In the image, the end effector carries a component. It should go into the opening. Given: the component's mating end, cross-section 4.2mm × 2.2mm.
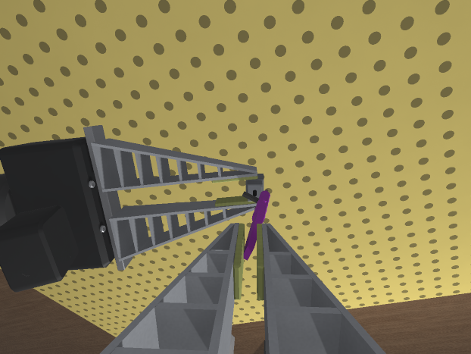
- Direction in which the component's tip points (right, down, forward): [0.20, -0.25, 0.95]
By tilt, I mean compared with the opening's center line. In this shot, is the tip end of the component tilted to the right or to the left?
It's tilted to the right.
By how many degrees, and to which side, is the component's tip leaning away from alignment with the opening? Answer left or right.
8 degrees, right
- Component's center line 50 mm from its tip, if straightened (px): [269, 223]
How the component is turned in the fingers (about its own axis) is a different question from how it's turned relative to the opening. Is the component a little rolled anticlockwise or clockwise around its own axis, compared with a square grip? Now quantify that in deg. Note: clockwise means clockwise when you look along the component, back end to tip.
Unclear from this view: somewhere between 52° clockwise and 11° clockwise. A closer look or another angle would help.
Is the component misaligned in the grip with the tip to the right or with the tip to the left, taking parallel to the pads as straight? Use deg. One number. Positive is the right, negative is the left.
8
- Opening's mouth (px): [254, 193]
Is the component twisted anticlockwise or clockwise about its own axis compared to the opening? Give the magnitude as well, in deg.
Hard to tell from this view: somewhere between 49° clockwise and 8° clockwise. A closer look or another angle would help.
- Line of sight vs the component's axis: 19°
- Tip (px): [266, 191]
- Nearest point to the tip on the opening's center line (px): [254, 193]
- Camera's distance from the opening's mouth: 18.6 cm
